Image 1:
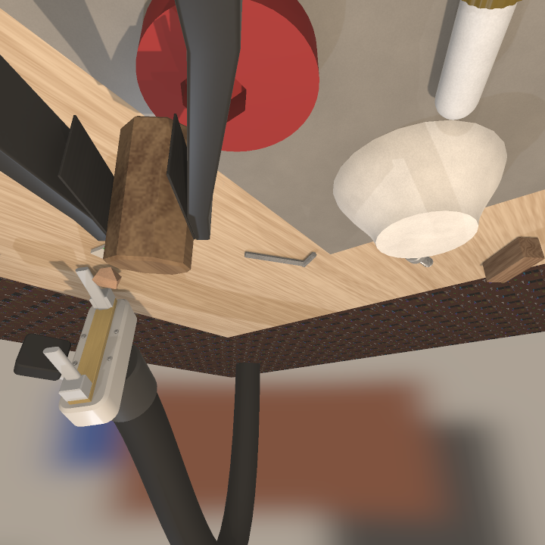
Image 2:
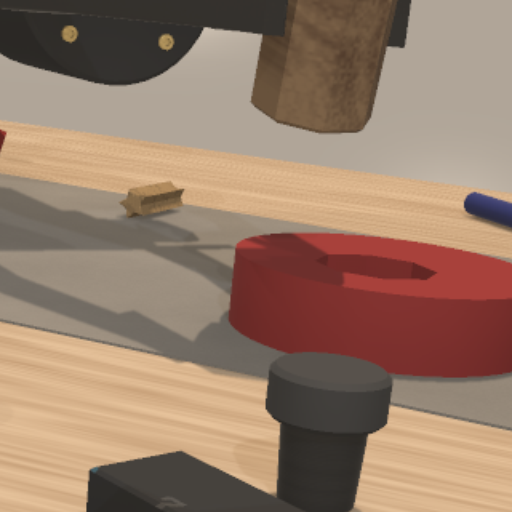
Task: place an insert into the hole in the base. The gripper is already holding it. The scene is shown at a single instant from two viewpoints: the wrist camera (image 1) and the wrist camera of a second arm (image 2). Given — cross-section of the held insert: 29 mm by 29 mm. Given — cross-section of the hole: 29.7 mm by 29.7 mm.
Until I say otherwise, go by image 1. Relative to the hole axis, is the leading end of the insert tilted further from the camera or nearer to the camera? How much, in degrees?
Nearer, 14 degrees

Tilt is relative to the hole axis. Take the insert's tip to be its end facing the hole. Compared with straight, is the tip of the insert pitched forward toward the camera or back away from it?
The tip is pitched forward toward the camera.

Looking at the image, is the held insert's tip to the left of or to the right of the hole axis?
Left

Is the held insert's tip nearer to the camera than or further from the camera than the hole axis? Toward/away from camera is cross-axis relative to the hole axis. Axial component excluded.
Nearer

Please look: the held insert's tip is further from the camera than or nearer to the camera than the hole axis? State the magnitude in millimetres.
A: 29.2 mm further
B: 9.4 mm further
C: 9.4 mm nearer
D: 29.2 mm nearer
C
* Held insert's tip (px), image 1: (163, 135)
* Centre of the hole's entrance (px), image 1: (214, 97)
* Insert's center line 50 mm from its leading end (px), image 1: (149, 259)
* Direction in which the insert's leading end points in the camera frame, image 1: [0.06, -0.98, 0.18]
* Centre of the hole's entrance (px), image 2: (376, 266)
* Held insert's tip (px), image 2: (310, 113)
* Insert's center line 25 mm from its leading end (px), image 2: (330, 15)
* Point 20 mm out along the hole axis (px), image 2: (386, 189)
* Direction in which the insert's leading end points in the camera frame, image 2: [-0.17, 0.86, 0.49]
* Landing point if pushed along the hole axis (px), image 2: (294, 255)
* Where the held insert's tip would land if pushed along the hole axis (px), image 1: (172, 71)
